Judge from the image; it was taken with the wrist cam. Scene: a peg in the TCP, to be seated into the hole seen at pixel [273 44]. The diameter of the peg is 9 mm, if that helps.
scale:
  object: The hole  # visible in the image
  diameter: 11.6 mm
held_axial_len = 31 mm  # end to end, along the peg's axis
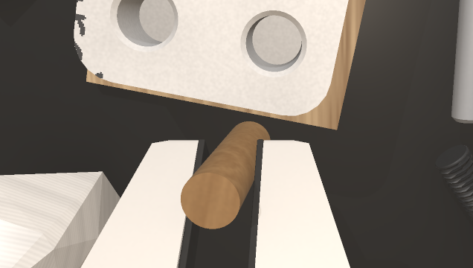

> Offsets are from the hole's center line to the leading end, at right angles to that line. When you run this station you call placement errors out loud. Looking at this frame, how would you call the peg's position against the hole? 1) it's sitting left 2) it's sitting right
1

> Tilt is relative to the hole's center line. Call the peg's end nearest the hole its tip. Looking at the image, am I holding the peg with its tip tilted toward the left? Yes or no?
No

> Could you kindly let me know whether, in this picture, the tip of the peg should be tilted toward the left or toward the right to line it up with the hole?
The tip should be tilted toward the left.

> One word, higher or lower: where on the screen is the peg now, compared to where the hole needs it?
lower

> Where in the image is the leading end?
x=249, y=141

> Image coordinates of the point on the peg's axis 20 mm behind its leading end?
x=227, y=174

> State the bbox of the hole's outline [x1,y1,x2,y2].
[245, 15, 301, 72]

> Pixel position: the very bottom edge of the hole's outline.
x=274, y=72

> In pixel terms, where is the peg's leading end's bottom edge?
x=250, y=161

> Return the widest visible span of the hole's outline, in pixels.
57

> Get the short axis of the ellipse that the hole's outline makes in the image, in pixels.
56

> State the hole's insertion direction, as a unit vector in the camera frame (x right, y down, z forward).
[-0.03, -0.21, 0.98]

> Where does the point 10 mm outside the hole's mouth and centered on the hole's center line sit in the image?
x=270, y=48

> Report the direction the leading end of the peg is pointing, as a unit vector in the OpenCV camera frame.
[0.06, -0.23, 0.97]

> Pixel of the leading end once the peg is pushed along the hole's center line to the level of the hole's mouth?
x=250, y=141

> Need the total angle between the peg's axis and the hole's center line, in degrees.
5.0
